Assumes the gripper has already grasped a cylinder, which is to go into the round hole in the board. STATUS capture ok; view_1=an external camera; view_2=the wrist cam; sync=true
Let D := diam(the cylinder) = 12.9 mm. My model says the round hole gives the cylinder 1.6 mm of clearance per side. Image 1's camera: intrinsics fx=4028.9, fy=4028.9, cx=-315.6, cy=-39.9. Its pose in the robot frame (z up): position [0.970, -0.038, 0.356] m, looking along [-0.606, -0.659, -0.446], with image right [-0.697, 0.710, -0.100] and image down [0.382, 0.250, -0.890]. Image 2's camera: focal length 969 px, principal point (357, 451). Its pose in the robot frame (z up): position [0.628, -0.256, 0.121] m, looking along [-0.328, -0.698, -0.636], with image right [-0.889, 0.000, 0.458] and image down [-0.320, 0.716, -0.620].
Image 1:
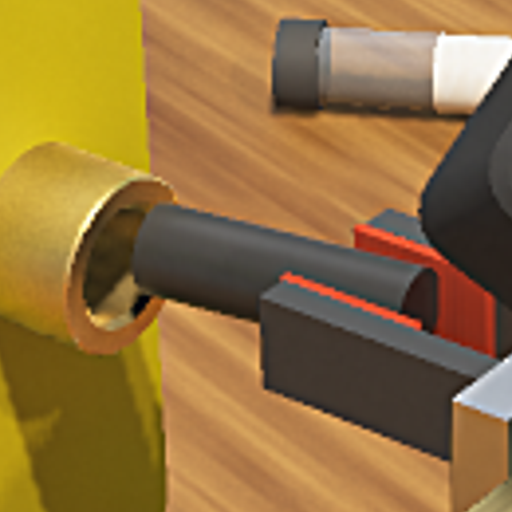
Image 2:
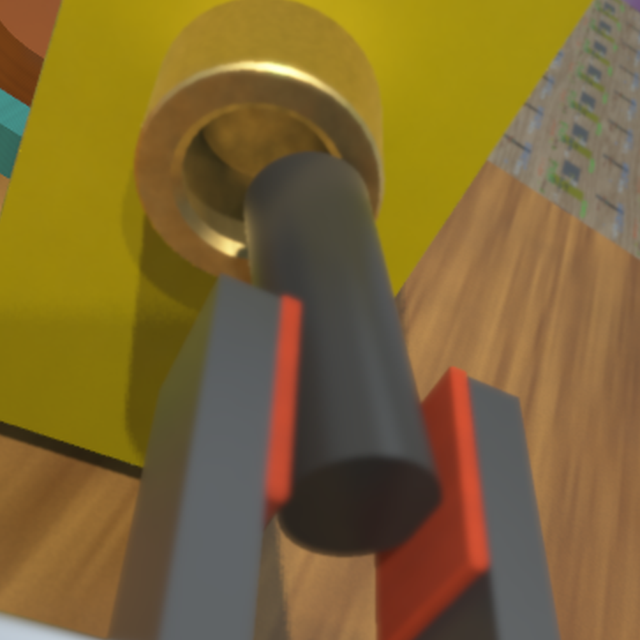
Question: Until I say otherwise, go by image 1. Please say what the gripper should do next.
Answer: Swing the cylinder's rear end 6° down in the image and 7° toward the camera, pivoting on its tip. Move the cylinder 0.4 cm down in the image and 0.3 cm toward the camera. Then push it straight in.
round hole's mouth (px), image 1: (126, 266)
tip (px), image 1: (155, 248)
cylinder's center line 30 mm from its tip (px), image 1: (355, 299)
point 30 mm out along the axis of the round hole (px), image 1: (305, 335)
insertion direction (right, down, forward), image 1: [-0.71, -0.25, 0.66]
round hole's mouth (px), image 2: (259, 186)
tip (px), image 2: (306, 207)
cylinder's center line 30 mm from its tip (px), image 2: (345, 421)
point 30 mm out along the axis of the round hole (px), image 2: (233, 381)
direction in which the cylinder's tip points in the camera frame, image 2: [-0.14, -0.76, 0.64]
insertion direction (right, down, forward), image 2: [0.00, -0.72, 0.70]
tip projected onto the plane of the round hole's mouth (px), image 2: (307, 200)
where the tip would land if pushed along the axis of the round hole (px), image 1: (149, 245)
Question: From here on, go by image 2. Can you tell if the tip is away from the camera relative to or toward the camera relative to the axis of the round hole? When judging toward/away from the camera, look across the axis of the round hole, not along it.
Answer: away
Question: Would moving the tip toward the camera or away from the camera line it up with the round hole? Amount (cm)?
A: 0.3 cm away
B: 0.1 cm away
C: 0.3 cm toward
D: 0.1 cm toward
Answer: D
